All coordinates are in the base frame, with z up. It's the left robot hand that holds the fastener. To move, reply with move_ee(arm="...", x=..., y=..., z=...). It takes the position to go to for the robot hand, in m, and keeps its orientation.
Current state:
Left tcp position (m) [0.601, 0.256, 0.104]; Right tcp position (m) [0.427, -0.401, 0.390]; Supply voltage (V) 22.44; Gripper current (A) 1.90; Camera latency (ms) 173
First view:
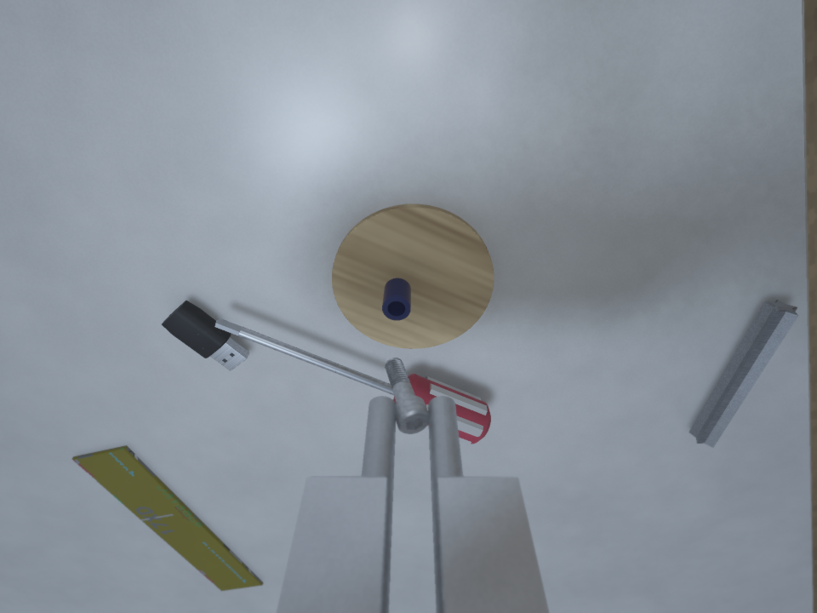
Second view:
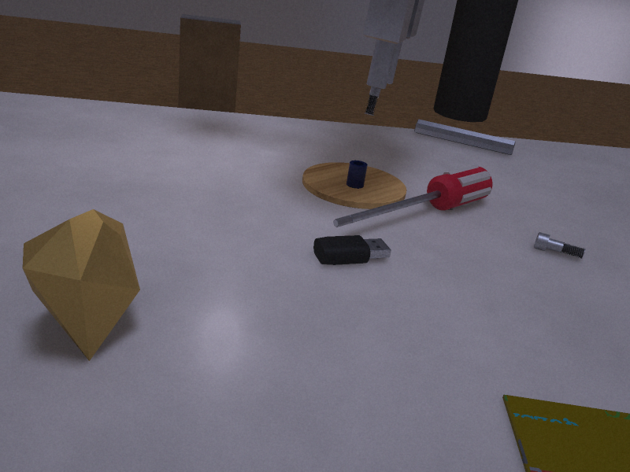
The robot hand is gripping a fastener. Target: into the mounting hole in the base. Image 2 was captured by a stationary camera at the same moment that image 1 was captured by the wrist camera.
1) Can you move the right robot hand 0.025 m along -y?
move_ee(arm="right", x=0.427, y=-0.426, z=0.390)

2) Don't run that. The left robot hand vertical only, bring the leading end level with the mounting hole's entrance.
move_ee(arm="left", x=0.601, y=0.256, z=0.073)
